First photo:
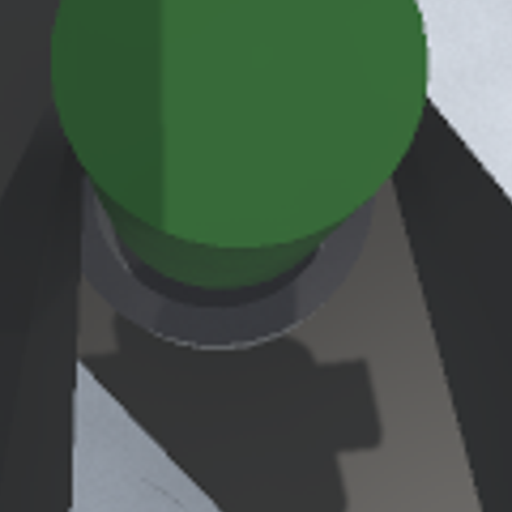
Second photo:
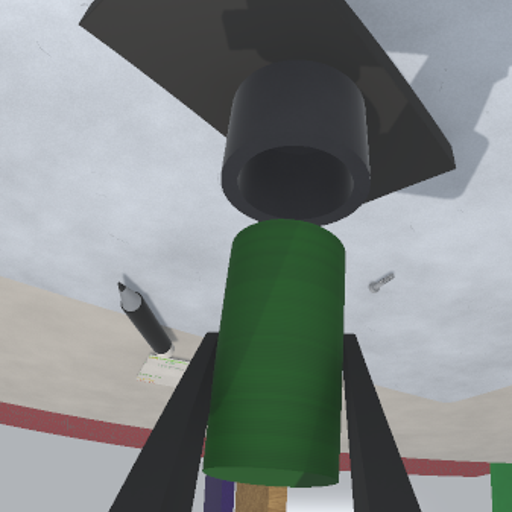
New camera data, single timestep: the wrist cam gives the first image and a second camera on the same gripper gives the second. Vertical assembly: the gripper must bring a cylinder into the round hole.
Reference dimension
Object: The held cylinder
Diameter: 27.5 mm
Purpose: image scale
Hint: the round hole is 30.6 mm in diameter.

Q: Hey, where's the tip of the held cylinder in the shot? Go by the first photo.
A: (221, 162)
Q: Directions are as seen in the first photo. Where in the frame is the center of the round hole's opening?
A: (215, 185)
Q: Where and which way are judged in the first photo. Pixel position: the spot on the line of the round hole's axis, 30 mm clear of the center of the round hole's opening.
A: (210, 146)
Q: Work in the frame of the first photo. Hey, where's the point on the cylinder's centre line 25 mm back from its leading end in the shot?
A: (228, 123)
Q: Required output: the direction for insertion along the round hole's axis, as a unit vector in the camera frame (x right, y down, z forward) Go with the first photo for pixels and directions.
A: [-0.02, 0.13, 0.99]
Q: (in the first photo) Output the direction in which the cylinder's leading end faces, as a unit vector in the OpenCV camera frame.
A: [-0.05, 0.12, 0.99]
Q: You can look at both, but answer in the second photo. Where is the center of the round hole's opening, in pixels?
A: (295, 185)
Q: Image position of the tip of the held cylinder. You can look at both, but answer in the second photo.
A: (288, 253)
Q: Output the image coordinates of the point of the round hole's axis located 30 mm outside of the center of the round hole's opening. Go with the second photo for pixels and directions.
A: (291, 284)
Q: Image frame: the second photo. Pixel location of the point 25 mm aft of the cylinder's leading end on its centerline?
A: (280, 349)
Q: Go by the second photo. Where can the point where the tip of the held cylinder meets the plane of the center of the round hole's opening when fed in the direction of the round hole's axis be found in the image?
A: (291, 184)
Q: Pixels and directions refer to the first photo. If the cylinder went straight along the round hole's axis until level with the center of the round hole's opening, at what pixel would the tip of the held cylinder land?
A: (224, 188)
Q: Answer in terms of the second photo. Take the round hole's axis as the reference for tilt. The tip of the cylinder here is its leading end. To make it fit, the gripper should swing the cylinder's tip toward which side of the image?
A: Left
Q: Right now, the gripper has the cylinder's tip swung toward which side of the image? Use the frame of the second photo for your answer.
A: Right
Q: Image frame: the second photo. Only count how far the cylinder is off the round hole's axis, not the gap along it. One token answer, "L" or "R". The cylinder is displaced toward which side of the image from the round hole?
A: L
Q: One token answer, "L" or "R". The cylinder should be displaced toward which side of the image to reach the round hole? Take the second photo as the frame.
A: R
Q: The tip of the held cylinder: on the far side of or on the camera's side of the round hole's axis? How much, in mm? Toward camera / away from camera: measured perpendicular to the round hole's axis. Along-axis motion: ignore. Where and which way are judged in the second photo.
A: 1 mm to the camera's side
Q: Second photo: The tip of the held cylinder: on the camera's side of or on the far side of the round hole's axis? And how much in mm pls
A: 1 mm to the camera's side
